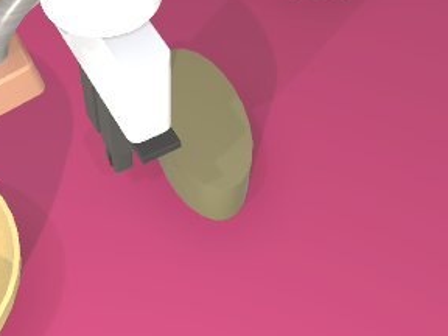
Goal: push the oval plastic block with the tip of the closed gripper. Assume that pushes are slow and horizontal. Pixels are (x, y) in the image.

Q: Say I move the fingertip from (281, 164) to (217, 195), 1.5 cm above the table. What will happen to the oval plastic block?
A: It slides, and turns clockwise by about 35° (seen from above).
